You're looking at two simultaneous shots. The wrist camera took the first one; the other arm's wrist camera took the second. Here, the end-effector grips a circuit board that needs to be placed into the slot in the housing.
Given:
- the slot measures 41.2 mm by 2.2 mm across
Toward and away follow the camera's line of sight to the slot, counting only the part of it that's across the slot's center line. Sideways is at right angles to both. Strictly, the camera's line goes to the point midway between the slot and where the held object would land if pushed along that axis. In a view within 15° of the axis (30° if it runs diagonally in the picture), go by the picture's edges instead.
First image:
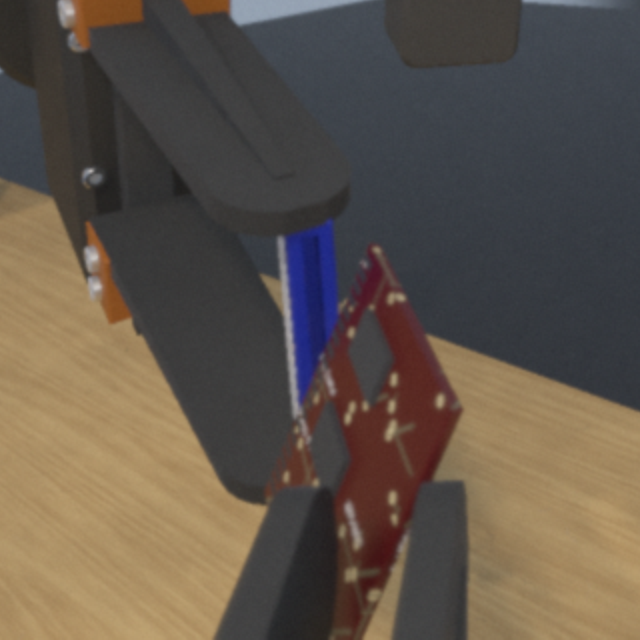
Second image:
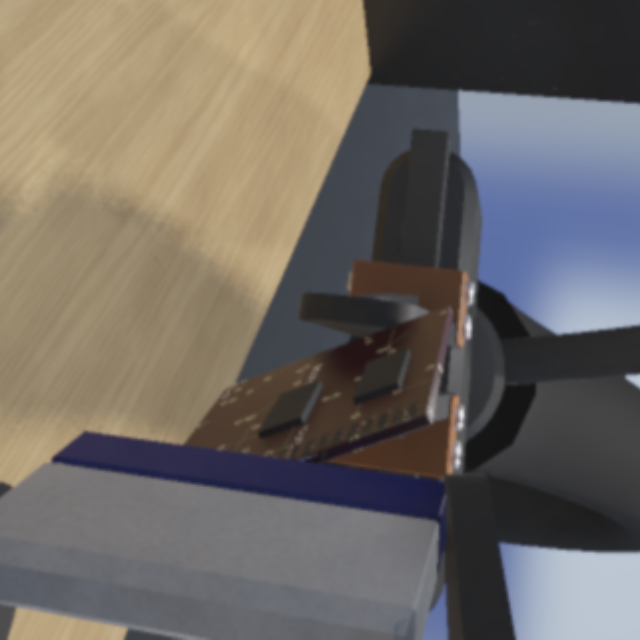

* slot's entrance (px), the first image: (320, 365)
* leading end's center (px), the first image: (321, 368)
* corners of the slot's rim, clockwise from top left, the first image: (302, 239), (318, 236), (337, 482), (322, 487)
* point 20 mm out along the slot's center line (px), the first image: (341, 451)
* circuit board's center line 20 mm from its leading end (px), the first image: (349, 462)
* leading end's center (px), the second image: (274, 473)
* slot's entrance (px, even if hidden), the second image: (257, 481)
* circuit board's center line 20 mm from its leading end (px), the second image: (313, 399)
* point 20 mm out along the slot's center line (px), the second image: (307, 411)
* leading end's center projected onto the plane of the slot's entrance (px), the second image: (267, 483)
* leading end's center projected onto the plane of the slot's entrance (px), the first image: (319, 358)
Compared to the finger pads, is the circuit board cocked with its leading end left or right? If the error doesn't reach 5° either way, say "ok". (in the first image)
left
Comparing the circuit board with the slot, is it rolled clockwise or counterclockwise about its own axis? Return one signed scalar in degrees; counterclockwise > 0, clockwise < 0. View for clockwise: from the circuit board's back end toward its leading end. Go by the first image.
-25
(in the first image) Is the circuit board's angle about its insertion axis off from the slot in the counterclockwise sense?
No.
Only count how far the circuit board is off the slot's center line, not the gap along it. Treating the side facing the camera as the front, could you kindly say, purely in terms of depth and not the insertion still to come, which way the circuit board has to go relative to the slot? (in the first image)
Toward the back
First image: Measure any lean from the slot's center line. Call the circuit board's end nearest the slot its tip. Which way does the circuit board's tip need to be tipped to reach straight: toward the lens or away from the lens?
Away from the lens, by 4°.
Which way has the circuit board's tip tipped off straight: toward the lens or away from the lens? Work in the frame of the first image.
Toward the lens, by 4°.
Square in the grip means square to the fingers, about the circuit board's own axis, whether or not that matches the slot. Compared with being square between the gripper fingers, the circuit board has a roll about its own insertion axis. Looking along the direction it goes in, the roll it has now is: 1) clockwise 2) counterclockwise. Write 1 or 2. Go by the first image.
1
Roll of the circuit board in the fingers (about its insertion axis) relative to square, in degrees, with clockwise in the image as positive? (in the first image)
27°
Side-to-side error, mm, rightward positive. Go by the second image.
1.1 mm
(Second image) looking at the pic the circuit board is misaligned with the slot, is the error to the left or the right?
to the right
